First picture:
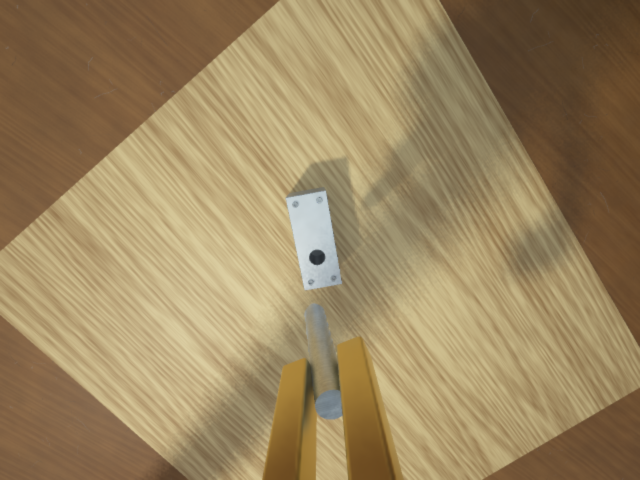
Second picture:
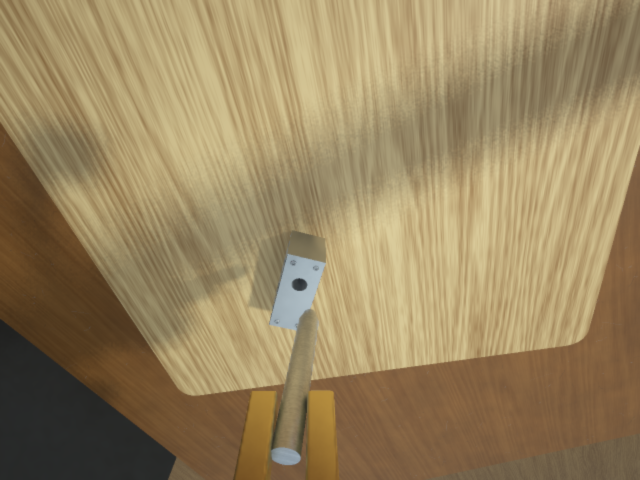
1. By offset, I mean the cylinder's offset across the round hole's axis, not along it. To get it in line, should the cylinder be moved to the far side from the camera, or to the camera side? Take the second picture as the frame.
To the far side from the camera, 14 mm.
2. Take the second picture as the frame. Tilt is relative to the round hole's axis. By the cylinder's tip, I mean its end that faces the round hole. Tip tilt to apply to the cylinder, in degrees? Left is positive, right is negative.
+5°
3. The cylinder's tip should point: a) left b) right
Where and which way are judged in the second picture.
a
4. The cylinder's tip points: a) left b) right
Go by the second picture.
b
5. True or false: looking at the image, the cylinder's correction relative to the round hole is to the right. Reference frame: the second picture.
False
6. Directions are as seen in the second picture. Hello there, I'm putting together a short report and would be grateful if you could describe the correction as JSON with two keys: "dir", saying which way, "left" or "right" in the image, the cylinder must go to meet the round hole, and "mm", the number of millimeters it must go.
{"dir": "left", "mm": 8}
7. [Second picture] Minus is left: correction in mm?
-8 mm
